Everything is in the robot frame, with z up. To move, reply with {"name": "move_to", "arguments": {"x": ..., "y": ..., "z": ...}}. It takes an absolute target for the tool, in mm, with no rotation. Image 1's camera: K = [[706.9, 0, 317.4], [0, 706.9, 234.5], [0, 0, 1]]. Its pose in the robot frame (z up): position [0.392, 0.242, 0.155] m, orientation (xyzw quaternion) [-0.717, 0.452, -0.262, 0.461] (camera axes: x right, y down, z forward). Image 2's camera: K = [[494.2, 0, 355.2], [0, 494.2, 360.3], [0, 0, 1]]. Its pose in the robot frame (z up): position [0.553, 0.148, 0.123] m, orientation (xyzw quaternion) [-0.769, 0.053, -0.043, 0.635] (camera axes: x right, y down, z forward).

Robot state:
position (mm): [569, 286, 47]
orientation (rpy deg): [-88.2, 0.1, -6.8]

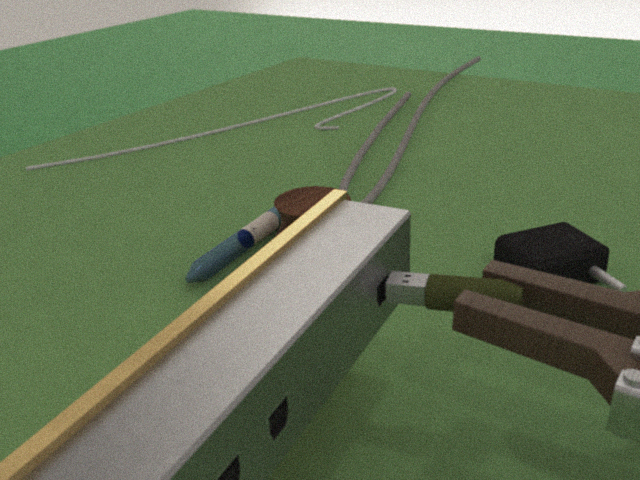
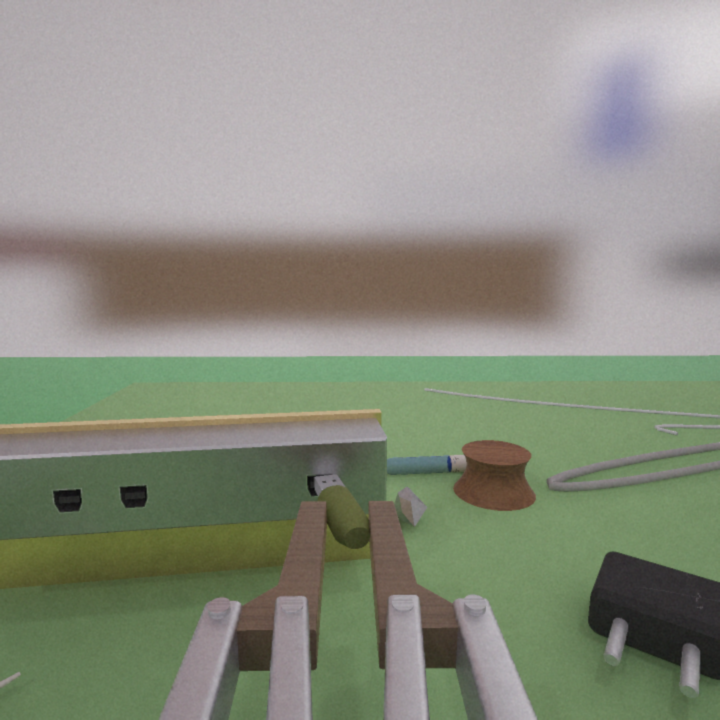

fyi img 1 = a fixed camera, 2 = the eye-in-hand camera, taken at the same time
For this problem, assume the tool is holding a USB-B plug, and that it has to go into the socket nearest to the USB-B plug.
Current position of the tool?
[569, 286, 47]
